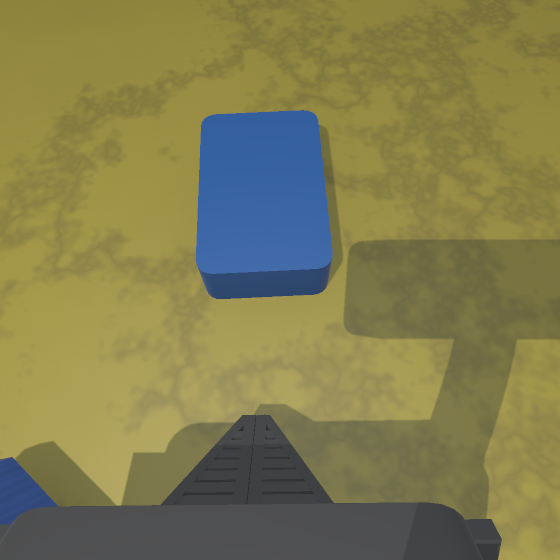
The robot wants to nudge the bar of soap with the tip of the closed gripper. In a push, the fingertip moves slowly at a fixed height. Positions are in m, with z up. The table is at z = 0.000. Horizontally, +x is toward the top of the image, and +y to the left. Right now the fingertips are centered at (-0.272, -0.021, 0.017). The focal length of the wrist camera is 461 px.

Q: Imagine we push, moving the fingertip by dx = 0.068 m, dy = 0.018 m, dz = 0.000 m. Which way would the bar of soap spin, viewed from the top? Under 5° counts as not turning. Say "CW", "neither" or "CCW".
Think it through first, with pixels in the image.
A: The push goes from (256, 422) to (214, 241).
In the image, it goes mostly up.
The center of mass is at (263, 201). Projected to the push's height, it's at (262, 193).
The push's line passes left of the center of mass.
Pushing up, left of the center of mass, turns it clockwise.
Answer: CW

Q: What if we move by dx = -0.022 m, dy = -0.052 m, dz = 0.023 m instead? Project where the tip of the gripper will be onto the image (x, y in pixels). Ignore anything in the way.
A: (452, 497)

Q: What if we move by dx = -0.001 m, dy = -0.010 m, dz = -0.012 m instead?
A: (287, 431)
